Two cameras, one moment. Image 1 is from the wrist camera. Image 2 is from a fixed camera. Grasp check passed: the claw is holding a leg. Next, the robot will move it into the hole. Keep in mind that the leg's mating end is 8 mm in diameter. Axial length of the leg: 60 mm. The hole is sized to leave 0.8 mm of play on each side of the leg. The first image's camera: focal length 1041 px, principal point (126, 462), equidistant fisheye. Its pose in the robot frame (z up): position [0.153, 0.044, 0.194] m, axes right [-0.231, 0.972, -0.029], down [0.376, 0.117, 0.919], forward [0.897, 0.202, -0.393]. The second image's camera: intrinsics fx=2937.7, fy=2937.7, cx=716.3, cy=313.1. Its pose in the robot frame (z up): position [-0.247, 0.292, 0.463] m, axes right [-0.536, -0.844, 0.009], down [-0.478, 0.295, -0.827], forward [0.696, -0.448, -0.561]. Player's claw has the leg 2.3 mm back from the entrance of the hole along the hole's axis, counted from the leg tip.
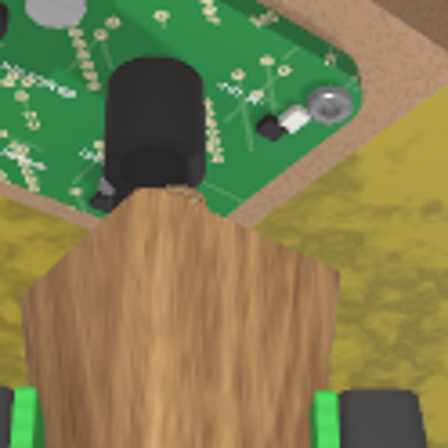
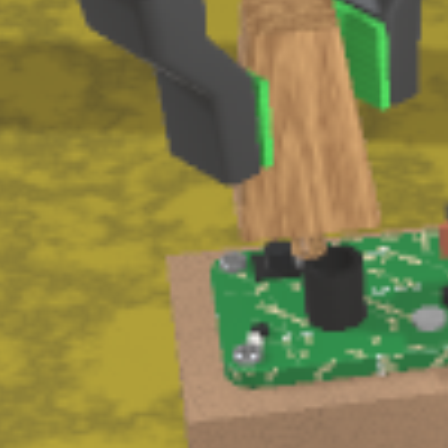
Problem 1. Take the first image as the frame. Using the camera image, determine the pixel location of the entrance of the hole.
(154, 169)
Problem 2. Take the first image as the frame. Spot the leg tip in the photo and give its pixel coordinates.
(177, 202)
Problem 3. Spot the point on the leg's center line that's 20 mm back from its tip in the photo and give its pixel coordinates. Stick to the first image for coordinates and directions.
(176, 332)
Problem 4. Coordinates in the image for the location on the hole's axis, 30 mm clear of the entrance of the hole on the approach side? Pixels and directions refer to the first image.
(149, 371)
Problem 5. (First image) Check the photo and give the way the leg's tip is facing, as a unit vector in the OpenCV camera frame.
[0.03, -0.92, 0.39]
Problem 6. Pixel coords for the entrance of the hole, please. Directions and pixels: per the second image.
(332, 260)
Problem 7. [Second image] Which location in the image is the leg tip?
(309, 250)
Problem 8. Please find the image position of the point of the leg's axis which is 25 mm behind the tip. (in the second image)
(301, 152)
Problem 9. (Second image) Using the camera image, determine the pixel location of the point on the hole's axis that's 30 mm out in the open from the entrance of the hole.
(323, 143)
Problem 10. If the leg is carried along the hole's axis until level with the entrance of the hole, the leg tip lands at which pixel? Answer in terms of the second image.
(309, 258)
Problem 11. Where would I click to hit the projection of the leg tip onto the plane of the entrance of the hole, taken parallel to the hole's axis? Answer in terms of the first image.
(177, 188)
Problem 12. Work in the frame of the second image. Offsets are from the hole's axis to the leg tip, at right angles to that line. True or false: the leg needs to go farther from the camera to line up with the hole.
False
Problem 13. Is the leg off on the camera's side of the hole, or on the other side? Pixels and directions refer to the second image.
the other side
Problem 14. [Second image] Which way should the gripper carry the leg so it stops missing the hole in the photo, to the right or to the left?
It should carry it to the right.
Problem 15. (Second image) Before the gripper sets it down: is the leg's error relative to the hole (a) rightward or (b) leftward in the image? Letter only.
b
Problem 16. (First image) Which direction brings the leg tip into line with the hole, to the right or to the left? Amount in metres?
0.0031 m left
